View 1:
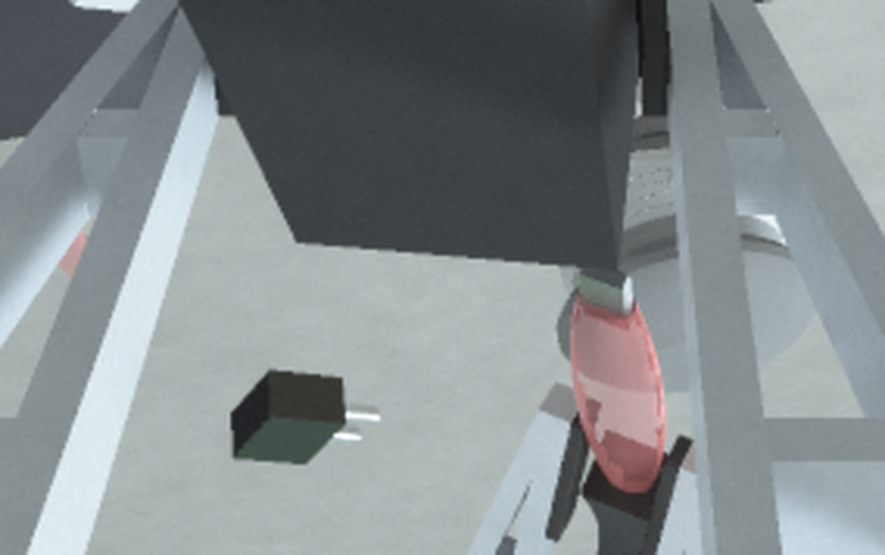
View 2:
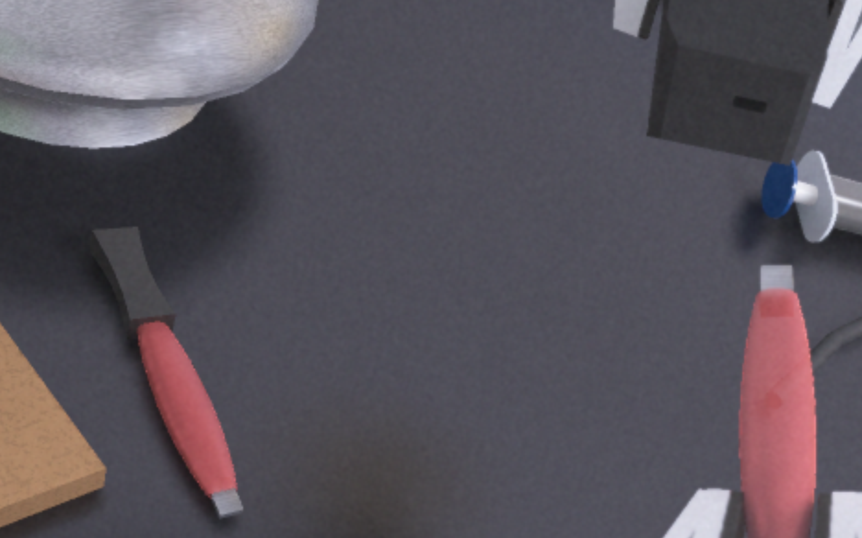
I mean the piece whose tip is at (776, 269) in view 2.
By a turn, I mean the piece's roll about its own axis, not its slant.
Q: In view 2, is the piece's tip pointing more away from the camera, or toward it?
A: Away
